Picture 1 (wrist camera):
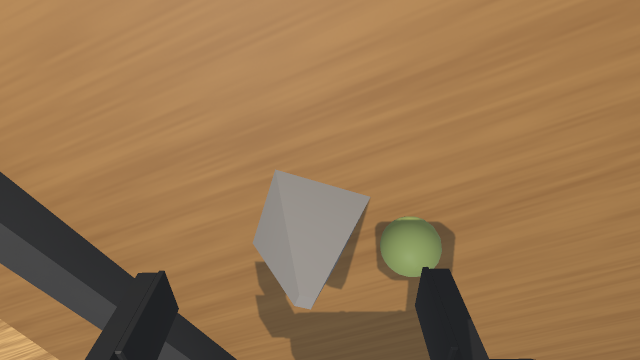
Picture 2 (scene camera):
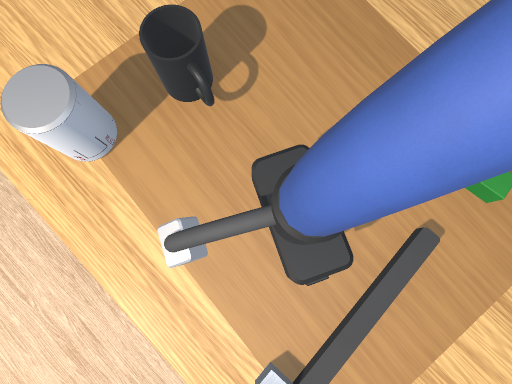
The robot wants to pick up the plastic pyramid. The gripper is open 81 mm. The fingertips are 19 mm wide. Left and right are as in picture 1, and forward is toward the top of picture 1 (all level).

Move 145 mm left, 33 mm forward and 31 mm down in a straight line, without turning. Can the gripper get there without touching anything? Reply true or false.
true
